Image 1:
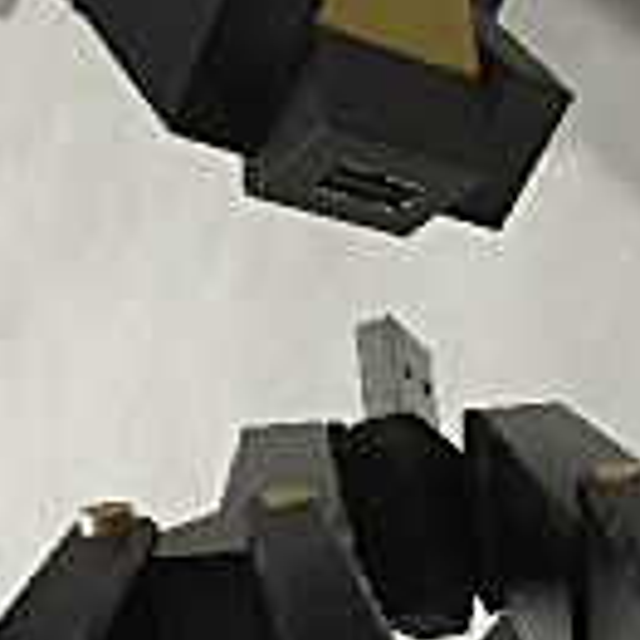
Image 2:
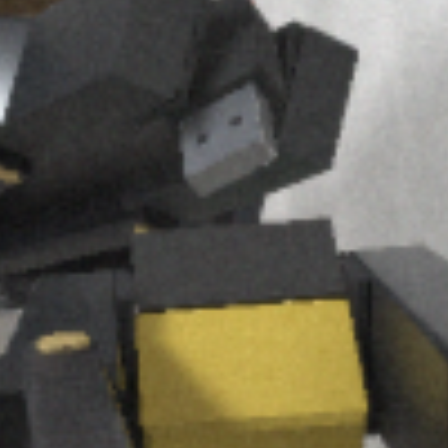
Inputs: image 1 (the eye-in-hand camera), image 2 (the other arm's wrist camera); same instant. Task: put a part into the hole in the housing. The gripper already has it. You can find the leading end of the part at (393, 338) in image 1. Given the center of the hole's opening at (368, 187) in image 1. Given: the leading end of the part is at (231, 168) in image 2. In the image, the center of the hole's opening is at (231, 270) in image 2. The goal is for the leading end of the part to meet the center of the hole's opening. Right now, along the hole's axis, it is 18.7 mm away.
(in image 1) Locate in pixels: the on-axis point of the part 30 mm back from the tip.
(422, 595)
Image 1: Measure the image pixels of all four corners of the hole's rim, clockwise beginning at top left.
(312, 185), (337, 164), (424, 189), (398, 209)
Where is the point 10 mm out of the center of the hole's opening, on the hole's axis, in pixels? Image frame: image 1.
(377, 265)
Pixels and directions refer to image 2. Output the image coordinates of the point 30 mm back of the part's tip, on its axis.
(214, 34)
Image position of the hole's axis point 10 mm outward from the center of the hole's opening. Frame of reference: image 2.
(225, 216)
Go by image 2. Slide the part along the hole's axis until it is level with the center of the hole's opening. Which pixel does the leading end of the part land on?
(243, 268)
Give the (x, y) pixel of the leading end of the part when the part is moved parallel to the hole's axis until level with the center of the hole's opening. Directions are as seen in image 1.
(377, 191)
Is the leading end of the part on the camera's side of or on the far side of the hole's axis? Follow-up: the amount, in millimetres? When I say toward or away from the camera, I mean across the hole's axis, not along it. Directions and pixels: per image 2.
Camera's side, 0.2 mm
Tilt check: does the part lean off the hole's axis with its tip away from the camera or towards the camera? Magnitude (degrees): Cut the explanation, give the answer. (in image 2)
0°
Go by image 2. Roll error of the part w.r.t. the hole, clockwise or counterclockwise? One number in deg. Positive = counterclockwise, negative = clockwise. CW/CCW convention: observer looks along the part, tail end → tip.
-30
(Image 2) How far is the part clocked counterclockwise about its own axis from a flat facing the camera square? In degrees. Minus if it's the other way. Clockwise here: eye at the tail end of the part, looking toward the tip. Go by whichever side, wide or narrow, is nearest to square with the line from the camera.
-25
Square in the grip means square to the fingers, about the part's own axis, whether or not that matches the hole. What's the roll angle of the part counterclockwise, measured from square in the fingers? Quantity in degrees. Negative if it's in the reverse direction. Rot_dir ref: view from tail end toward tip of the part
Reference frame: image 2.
26
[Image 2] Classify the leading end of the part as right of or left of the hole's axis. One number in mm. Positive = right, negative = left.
1.5
